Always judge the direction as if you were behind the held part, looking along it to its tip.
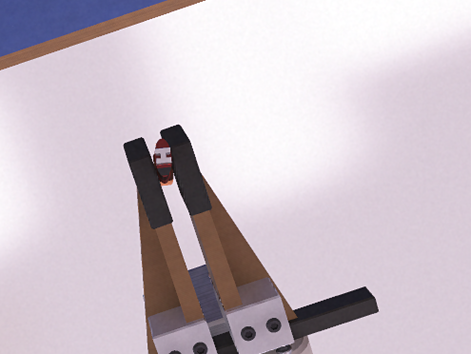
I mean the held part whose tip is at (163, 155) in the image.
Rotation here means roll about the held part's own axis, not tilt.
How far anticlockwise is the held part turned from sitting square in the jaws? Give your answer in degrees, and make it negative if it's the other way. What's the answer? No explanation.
13

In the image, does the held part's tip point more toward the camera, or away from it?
Toward
